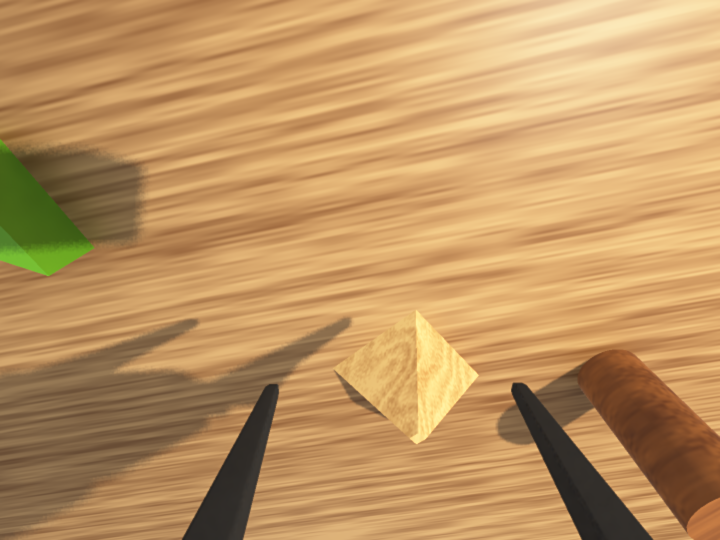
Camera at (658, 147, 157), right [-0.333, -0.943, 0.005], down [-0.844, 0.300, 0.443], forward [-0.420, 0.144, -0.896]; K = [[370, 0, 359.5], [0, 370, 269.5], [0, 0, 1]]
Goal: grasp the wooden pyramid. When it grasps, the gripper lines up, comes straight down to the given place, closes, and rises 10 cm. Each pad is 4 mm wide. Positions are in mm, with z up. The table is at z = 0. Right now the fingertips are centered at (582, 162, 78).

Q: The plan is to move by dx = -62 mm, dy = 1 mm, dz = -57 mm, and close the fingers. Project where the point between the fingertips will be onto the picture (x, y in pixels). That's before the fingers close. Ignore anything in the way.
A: (419, 393)

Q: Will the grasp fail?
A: Yes

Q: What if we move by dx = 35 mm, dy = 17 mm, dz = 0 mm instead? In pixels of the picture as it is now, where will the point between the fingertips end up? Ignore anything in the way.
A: (288, 307)

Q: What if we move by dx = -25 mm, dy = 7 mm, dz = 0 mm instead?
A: (398, 450)
